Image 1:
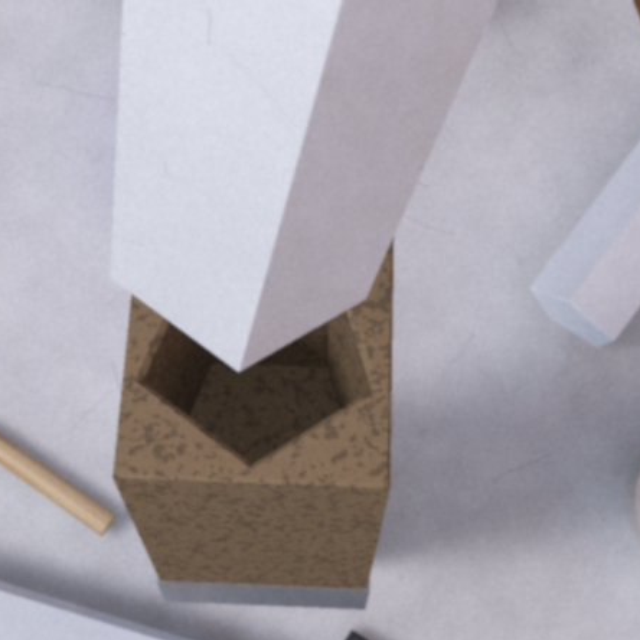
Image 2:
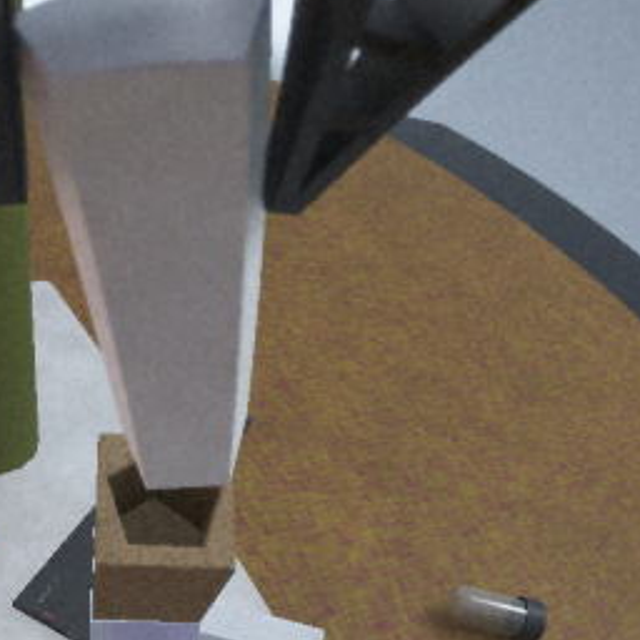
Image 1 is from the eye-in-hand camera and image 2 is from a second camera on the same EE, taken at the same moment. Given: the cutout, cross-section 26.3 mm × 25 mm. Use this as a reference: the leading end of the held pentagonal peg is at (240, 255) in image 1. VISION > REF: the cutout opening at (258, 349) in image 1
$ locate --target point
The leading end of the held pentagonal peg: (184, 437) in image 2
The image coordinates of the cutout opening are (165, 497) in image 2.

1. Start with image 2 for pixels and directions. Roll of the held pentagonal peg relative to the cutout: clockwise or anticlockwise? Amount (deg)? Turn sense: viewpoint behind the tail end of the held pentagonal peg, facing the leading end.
anticlockwise, 2 deg
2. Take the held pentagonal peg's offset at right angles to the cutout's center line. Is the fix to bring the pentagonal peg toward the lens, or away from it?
Toward the lens, 2 mm.
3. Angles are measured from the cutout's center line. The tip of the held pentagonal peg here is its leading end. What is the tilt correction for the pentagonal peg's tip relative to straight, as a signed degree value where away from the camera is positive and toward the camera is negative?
-5°
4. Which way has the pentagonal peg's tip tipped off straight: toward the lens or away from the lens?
Away from the lens, by 5°.
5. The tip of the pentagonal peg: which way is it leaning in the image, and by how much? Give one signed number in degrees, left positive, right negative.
-8°
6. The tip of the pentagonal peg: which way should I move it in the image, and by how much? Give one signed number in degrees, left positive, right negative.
8°
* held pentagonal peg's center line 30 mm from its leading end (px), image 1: (290, 39)
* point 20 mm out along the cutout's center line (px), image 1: (252, 265)
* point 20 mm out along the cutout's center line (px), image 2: (177, 454)
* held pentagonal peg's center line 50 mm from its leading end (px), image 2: (169, 253)
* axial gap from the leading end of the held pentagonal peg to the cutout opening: 24 mm
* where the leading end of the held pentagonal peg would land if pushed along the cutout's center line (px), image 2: (169, 492)
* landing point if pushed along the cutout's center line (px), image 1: (250, 359)
